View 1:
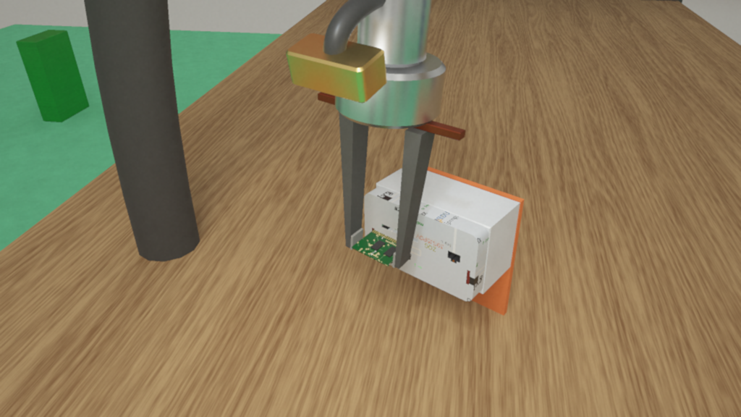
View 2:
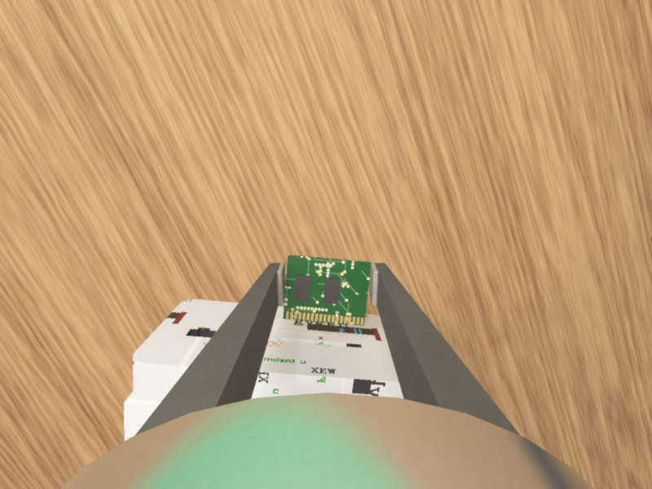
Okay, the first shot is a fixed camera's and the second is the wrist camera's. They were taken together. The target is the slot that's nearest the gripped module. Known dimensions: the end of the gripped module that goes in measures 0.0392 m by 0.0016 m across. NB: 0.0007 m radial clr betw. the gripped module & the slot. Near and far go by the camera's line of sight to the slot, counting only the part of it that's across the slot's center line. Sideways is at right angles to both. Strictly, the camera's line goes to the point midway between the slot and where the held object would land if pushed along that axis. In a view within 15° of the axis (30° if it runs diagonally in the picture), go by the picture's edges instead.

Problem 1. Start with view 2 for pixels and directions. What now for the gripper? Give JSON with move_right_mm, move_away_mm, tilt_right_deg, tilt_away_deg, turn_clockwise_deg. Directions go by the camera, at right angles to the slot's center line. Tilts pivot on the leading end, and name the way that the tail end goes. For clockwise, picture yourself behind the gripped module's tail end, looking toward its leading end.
{"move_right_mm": -0.1, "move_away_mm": -0.1, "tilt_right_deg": 1, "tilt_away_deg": -3, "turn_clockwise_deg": -3}
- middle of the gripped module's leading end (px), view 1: [391, 238]
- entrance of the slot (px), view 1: [399, 232]
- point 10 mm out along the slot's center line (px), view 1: [392, 237]
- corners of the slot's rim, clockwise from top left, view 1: [381, 223], [417, 239], [417, 242], [381, 226]
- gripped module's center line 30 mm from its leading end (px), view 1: [370, 255]
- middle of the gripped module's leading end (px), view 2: [323, 321]
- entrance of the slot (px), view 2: [320, 342]
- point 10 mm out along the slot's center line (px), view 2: [323, 323]
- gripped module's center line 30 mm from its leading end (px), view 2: [329, 261]
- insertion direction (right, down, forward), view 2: [-0.11, 0.97, 0.22]
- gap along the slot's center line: 11.1 mm
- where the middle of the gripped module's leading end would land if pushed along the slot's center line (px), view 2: [321, 342]
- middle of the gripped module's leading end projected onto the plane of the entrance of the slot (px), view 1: [399, 232]
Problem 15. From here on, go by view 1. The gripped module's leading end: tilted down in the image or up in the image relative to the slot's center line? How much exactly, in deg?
up, 3°
